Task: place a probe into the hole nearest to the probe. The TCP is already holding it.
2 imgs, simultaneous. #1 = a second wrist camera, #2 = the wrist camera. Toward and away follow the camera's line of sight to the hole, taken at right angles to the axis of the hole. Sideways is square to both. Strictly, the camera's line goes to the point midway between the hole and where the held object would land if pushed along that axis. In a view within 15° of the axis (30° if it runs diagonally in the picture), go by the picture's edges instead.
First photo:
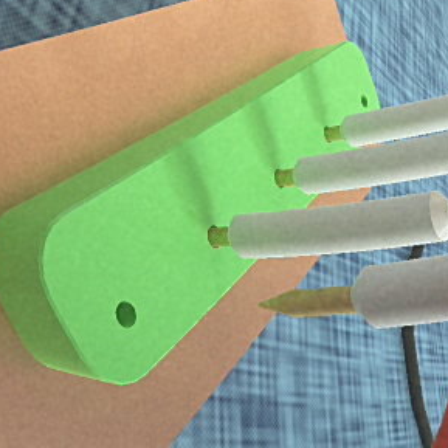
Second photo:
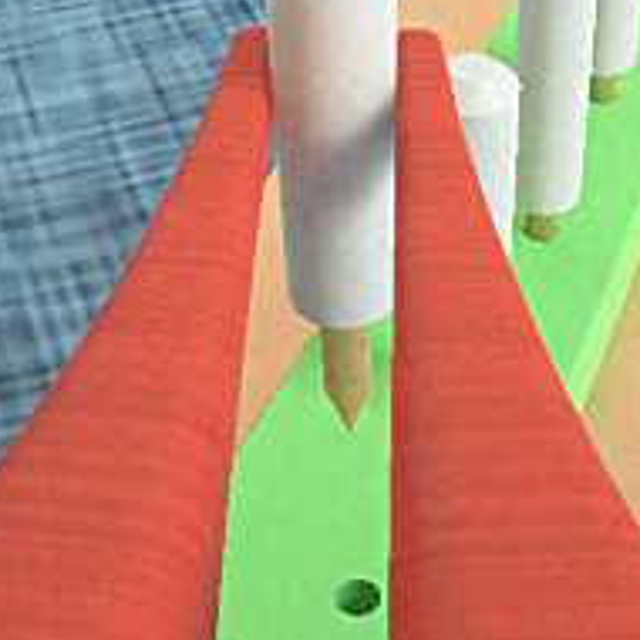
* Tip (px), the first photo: x=259, y=304
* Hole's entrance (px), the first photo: x=126, y=314
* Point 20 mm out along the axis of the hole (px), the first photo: x=234, y=323
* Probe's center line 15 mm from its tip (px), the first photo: x=364, y=297
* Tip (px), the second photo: x=349, y=427
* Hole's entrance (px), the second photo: x=357, y=597
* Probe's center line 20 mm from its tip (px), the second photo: x=341, y=252
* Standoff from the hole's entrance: 2.3 cm
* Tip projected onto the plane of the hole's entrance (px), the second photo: x=357, y=570
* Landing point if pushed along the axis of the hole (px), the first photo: x=133, y=298
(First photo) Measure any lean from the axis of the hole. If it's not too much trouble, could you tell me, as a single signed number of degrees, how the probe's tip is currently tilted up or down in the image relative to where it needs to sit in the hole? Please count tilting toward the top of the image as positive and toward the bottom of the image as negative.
-2°
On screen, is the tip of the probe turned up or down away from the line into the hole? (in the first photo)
down
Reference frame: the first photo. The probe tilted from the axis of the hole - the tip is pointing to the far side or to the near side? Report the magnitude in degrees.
1° to the near side
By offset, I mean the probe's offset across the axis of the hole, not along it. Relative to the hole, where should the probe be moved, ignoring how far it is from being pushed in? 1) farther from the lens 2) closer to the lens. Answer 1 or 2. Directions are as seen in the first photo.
2
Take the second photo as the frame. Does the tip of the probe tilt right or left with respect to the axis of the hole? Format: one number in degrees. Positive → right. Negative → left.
0
